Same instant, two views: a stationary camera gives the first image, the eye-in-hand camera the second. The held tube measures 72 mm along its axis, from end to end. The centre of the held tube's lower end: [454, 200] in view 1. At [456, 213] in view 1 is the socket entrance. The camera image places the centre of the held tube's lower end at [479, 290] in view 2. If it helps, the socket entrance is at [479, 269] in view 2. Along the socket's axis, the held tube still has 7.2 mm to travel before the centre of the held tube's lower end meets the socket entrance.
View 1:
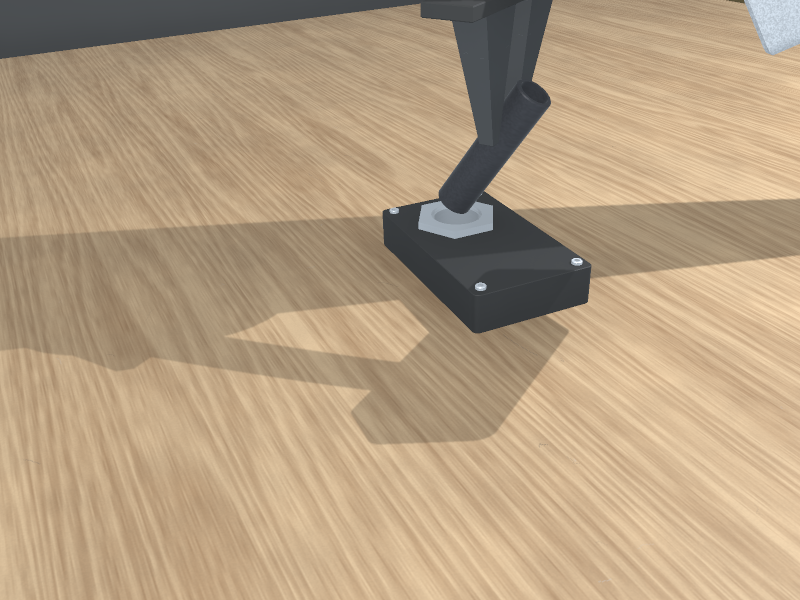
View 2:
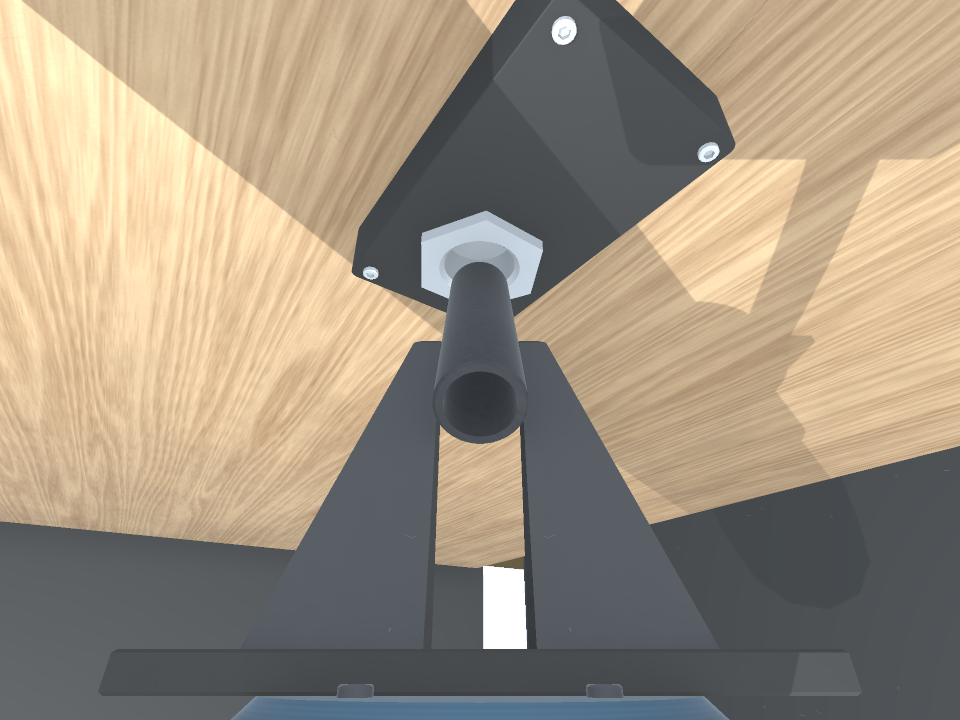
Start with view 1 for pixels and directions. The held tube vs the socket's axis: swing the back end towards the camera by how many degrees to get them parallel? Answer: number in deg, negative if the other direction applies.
-17

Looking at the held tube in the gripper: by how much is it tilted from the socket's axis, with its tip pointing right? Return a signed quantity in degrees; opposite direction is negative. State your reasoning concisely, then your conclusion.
Tip at [454, 200]
50 mm back along its center line: [508, 127]
If it were straight, that would be at [453, 102]
The difference has a component of 53.8 px right
At about 2.15 px/mm, that's 53.8 / 2.15 = 25.0 mm
Its back end leans asin(25.0 / 50) = 30° that way, so its tip points left
Answer: -30
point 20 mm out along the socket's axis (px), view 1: [456, 176]
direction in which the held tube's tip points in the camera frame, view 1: [-0.45, 0.58, 0.67]
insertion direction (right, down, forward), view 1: [0.03, 0.86, 0.50]
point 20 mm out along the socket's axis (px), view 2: [479, 321]
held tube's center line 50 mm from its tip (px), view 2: [480, 356]
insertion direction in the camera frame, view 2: [0.00, -0.86, 0.51]
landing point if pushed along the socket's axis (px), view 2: [479, 272]
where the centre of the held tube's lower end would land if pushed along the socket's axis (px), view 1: [454, 213]
